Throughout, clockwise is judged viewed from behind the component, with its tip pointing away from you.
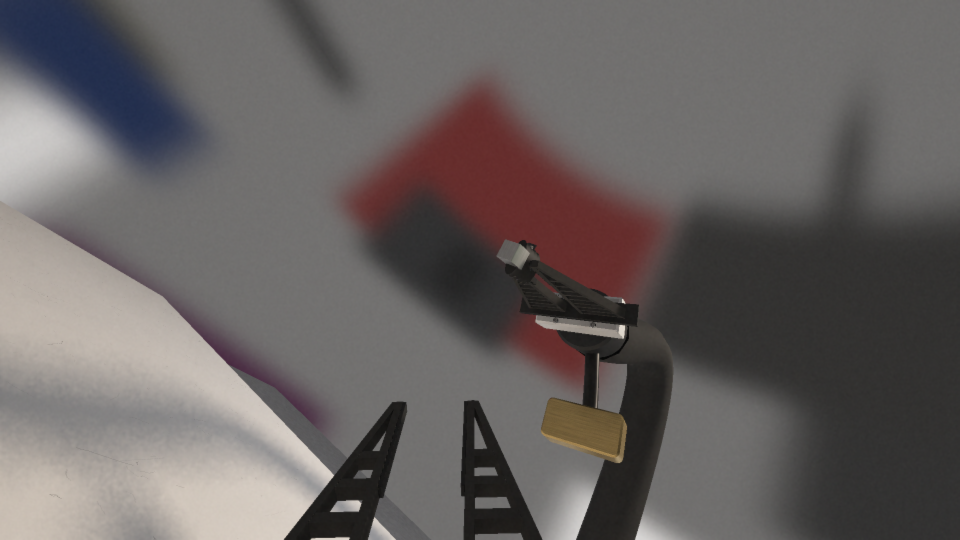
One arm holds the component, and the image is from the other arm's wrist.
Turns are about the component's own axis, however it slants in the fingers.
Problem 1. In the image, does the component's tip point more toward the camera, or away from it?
toward
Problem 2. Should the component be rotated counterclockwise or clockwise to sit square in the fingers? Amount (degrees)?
17° clockwise
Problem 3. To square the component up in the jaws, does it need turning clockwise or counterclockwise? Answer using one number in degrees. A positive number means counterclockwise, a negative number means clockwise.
-17
